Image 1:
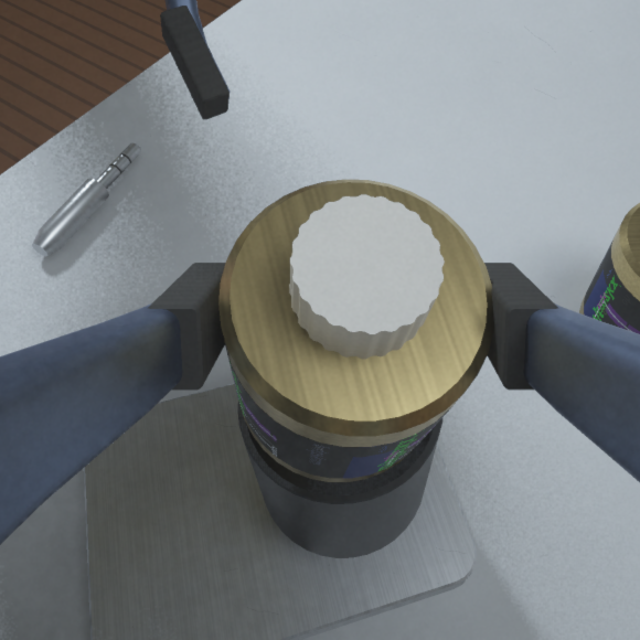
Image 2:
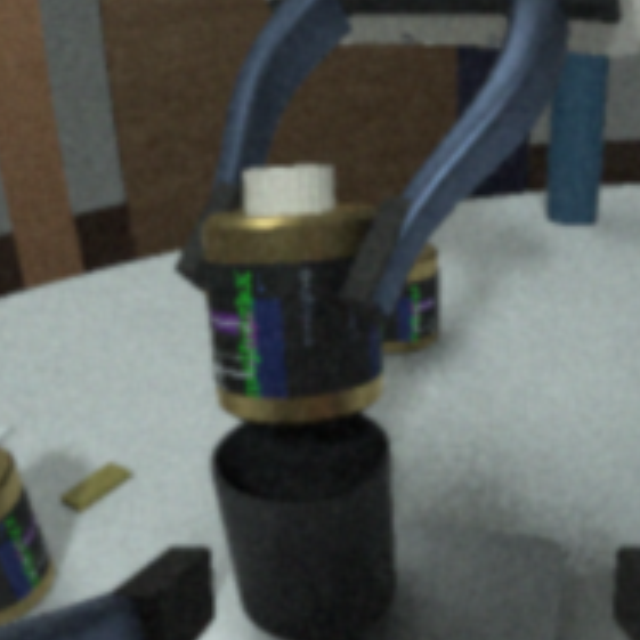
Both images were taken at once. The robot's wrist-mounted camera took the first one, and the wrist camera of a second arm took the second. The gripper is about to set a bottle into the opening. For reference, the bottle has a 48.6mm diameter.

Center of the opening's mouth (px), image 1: (340, 397)
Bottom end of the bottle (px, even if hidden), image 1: (337, 379)
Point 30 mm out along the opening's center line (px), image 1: (339, 342)
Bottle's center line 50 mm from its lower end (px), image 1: (357, 301)
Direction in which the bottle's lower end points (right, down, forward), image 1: [-0.09, 0.46, 0.88]
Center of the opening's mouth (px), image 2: (299, 449)
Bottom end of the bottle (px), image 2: (300, 399)
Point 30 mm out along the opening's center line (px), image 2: (289, 360)
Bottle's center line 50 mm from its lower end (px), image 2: (291, 228)
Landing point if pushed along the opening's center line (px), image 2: (306, 445)
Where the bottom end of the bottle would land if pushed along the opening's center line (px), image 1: (339, 407)

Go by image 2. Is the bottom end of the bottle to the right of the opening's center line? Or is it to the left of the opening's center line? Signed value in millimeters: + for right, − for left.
2.1

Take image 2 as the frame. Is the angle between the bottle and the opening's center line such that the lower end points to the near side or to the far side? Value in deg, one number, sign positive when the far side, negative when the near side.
-11

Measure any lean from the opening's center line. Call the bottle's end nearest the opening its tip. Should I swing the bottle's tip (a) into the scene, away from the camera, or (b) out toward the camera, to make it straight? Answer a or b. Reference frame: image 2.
a

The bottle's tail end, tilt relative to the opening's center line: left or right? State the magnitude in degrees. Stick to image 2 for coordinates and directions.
Right, 2 deg

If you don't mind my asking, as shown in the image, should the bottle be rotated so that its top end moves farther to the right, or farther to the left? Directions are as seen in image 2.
Its top end should move 2° farther to the left.

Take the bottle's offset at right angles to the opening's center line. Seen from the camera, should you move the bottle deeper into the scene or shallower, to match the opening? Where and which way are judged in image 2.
Shallower

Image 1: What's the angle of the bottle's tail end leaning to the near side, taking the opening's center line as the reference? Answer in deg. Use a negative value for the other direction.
10

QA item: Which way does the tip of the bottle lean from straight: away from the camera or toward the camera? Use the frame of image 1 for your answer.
The tip leans 10° away from the camera.
